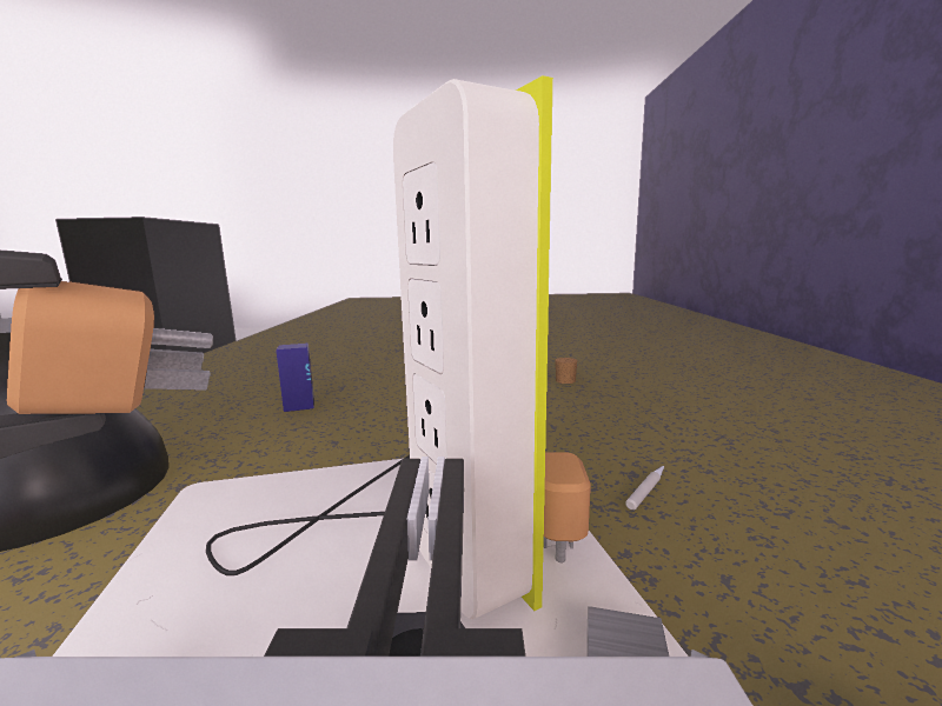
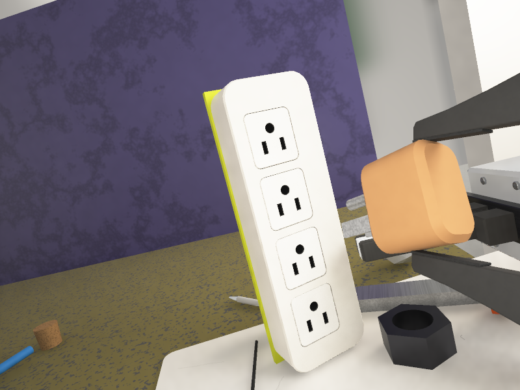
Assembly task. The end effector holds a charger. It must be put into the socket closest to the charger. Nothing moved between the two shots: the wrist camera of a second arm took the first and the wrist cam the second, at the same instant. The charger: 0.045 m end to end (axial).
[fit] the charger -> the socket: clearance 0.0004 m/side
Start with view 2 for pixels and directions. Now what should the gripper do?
Swing the charger's back end 17° toward the bottom of the picture and 6° to the near side, pivoting on its leading end. Roll it 16° counterclockwise, as seen from its back end. Move the charger 7.8 mm toward the top of the picture and 7.4 mm to the far side. Then guide it straight in.
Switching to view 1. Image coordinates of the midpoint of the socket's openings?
(424, 324)
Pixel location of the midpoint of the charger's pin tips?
(208, 357)
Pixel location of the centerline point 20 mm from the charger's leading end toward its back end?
(132, 352)
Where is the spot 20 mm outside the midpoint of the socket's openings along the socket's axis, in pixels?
(374, 329)
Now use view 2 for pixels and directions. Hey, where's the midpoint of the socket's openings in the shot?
(287, 198)
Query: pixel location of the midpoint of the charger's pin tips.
(352, 218)
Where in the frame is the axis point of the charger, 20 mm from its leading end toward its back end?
(389, 206)
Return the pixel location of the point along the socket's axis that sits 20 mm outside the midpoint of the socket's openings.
(303, 199)
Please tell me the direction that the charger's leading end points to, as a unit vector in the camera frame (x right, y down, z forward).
[-0.49, 0.28, 0.83]
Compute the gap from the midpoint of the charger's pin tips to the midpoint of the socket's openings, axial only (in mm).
73.1
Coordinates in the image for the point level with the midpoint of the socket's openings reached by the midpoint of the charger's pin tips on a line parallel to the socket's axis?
(276, 210)
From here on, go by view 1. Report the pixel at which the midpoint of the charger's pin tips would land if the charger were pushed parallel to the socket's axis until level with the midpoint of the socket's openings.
(415, 333)
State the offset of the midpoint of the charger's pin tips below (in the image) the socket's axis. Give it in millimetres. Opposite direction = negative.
2.9
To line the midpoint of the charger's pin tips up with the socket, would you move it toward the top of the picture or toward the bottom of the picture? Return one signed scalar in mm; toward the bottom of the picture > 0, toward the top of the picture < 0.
-2.9
